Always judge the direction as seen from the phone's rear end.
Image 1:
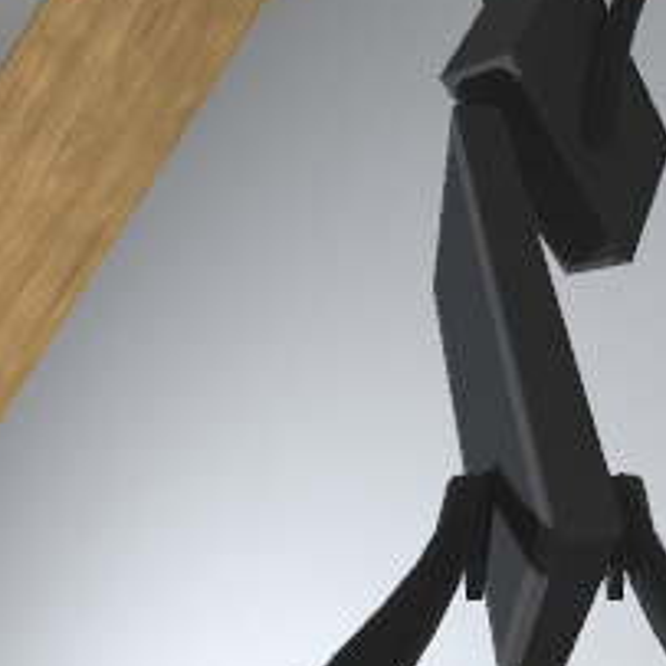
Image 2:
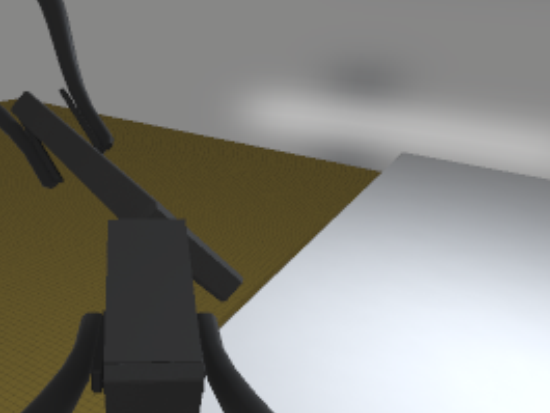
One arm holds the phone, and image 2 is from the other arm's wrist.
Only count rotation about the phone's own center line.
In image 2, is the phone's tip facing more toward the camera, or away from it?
Toward

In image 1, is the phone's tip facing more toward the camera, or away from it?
Away

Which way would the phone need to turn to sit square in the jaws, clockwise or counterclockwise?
Counterclockwise
